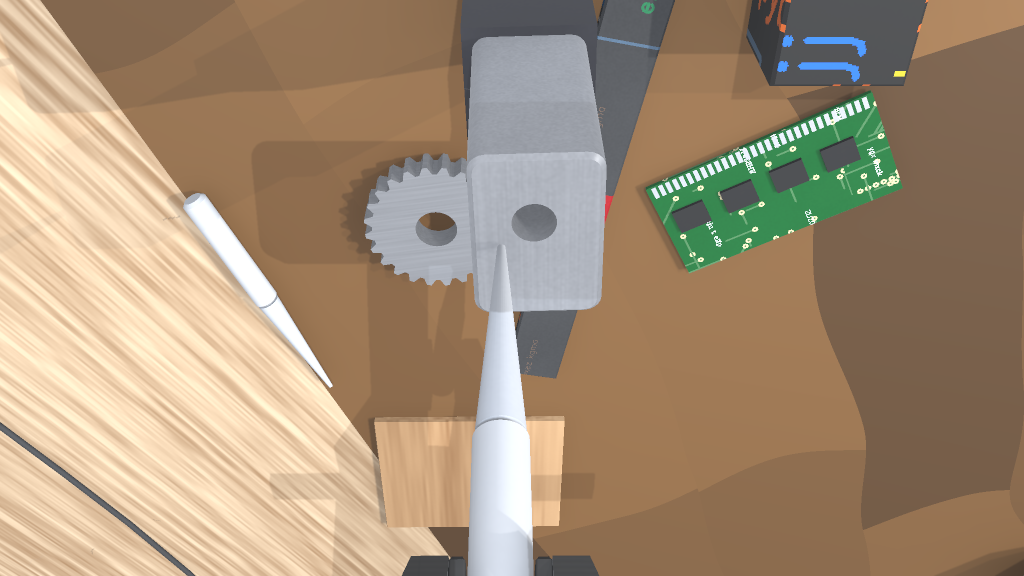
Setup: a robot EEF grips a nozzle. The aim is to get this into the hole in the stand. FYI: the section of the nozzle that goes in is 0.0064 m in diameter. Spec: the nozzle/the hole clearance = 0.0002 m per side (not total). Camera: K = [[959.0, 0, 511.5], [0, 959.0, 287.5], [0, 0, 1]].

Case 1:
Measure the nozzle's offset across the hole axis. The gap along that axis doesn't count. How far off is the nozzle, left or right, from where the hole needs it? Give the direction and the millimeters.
5.1 mm left

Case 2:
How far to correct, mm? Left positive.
-5.1 mm

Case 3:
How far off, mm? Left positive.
5.1 mm

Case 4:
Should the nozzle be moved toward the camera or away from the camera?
toward the camera
